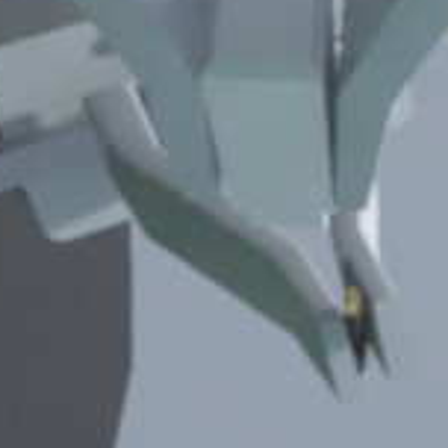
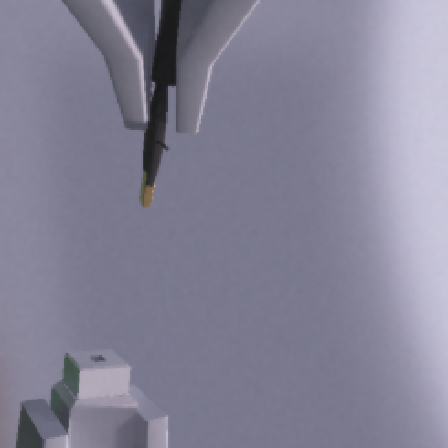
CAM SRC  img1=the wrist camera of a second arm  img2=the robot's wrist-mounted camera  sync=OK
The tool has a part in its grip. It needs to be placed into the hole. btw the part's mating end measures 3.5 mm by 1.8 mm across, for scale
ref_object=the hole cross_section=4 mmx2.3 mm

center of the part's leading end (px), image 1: x=351, y=296
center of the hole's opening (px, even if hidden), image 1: x=291, y=191
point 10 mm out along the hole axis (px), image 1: x=297, y=229
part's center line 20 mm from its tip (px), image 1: x=354, y=325
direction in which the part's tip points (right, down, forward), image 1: [0.05, -0.29, -0.96]
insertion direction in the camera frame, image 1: [0.04, -0.47, -0.88]
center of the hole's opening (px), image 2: x=97, y=358
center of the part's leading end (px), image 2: x=144, y=205
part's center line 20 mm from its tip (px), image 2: x=159, y=104
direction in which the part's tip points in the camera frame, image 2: [-0.17, 0.97, 0.16]
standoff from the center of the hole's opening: 29.1 mm
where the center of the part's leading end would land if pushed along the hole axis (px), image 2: x=131, y=354
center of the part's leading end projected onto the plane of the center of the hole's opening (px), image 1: x=345, y=199
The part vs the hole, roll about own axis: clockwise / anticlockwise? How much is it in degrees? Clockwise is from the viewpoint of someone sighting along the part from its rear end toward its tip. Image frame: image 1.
Hard to tell from this view: somewhere between 12.0 degrees clockwise and 18.0 degrees anticlockwise. I'd look again from closer, or from another side.
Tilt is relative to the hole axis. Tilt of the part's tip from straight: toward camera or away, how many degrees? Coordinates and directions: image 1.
Toward, 11.4°
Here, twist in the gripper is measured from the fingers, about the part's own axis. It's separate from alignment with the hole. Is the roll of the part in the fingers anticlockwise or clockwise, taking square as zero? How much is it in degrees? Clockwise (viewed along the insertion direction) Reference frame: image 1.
Can't tell exactly from this view: somewhere between 1.0 degrees clockwise and 28.0 degrees anticlockwise. A closer look or another angle would help.
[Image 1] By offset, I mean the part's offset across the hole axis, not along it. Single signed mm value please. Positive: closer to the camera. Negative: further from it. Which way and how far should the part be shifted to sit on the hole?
-1.9
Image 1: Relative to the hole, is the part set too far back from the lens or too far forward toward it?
Too far forward toward the lens, 1.9 mm.
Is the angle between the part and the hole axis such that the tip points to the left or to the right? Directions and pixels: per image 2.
left
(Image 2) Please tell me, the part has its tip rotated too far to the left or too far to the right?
Too far to the left.
